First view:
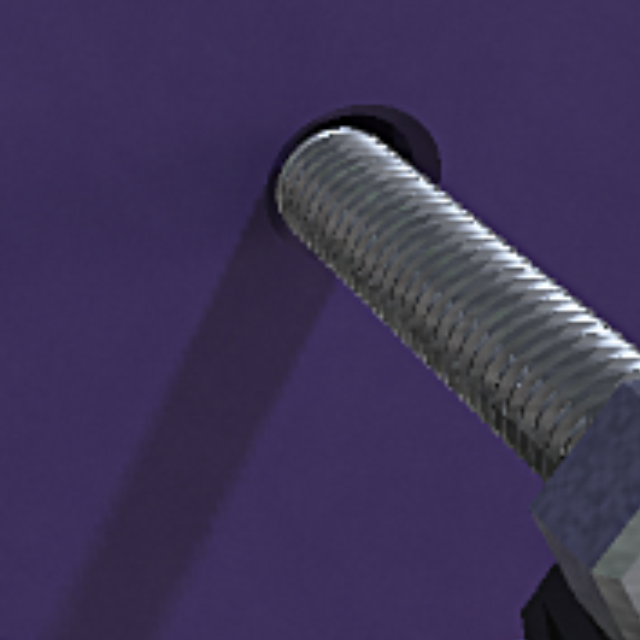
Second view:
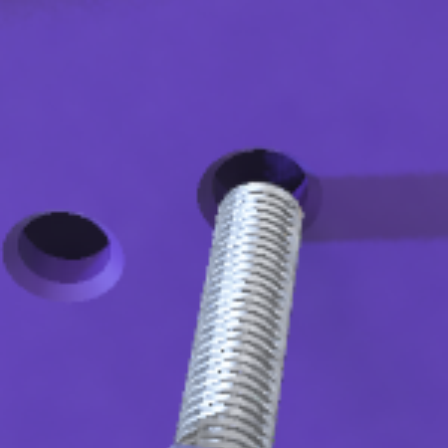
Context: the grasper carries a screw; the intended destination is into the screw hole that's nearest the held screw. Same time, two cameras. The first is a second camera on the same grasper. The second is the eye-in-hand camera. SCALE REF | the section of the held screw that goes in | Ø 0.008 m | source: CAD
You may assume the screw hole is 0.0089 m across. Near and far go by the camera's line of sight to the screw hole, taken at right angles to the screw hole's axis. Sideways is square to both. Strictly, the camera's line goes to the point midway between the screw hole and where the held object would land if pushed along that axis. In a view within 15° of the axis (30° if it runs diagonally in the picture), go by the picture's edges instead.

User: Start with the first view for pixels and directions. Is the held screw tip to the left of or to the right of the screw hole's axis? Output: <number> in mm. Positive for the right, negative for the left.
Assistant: -1
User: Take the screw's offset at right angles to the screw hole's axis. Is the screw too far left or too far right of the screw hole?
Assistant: left
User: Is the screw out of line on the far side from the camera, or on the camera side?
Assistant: On the camera side, 1 mm.
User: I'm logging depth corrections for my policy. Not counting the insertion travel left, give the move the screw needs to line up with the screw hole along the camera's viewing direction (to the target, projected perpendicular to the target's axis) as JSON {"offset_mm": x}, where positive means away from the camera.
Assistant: {"offset_mm": 1}
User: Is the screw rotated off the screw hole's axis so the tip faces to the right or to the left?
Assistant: left
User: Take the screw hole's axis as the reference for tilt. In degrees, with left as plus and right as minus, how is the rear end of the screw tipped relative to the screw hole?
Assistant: -5°
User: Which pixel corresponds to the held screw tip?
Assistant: (331, 181)
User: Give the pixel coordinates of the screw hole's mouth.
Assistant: (353, 184)
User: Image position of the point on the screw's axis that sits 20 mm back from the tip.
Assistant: (486, 320)
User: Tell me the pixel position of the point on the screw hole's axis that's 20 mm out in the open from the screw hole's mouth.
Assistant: (481, 342)
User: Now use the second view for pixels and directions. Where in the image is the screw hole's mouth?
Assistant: (259, 197)
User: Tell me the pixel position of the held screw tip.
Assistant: (261, 215)
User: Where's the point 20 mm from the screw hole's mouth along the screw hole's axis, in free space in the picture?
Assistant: (255, 347)
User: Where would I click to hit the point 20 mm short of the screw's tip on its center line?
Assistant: (237, 357)
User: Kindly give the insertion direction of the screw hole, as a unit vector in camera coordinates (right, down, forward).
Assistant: [0.03, -0.67, 0.74]
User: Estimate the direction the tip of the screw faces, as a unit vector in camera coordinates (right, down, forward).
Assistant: [0.11, -0.63, 0.77]
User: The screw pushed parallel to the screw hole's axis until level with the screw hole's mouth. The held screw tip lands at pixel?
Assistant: (261, 211)
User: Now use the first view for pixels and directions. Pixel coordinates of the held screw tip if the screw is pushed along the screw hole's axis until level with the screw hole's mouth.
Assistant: (329, 178)
